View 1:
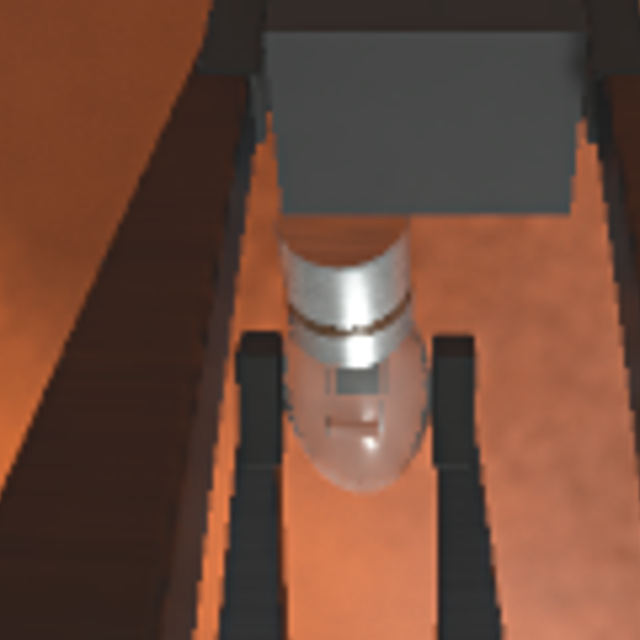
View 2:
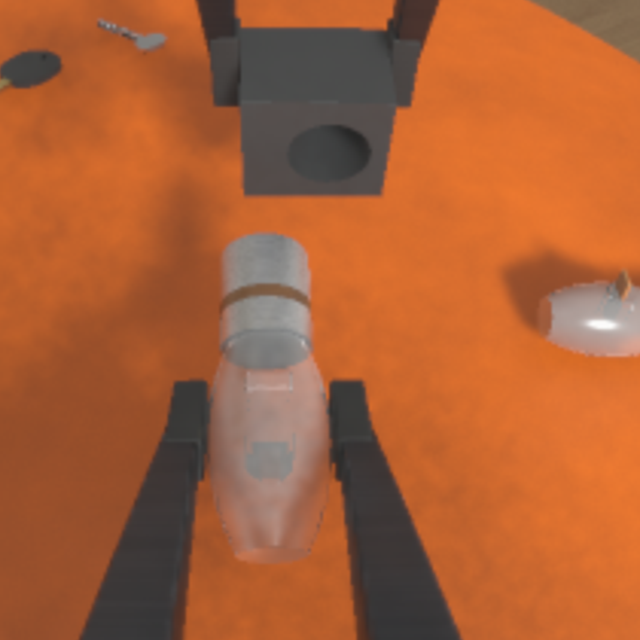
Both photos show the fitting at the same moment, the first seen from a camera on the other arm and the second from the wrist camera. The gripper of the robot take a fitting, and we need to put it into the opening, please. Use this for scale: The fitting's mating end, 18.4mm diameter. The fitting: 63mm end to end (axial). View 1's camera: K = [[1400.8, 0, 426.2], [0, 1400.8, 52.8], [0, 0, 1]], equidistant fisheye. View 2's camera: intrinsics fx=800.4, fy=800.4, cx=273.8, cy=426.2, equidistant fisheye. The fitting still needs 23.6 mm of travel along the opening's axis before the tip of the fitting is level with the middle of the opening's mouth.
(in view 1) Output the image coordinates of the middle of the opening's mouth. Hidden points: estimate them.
(451, 123)
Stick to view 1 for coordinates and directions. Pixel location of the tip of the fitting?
(341, 218)
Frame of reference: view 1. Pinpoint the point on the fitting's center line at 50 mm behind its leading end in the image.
(360, 419)
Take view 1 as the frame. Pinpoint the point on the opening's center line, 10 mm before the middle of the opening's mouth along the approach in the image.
(450, 182)
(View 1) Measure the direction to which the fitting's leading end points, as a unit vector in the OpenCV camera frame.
[-0.02, -0.74, -0.67]
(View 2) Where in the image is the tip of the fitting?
(264, 257)
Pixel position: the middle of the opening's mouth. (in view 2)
(329, 154)
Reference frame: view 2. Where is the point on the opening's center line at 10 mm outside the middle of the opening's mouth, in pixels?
(331, 187)
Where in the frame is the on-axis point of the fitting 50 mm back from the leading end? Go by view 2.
(270, 484)
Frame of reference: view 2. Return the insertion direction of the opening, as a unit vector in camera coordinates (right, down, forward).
[-0.01, -0.91, 0.42]
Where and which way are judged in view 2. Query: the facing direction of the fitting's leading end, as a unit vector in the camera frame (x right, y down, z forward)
[-0.03, -0.93, 0.37]
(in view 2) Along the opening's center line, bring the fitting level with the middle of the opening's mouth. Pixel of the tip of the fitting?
(263, 174)
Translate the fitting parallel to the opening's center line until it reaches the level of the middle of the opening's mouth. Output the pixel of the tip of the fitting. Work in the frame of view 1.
(333, 86)
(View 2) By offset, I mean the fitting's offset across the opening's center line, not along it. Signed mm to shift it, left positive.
-15 mm
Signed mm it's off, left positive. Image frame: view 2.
15 mm
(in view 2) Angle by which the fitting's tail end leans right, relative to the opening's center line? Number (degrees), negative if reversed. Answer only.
1
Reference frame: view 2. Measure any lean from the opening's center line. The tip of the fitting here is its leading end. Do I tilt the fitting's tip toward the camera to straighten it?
No.
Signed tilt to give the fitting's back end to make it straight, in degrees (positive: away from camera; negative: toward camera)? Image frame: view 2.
-3°
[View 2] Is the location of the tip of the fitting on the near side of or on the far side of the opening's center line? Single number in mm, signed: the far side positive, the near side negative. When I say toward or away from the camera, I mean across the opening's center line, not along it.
6
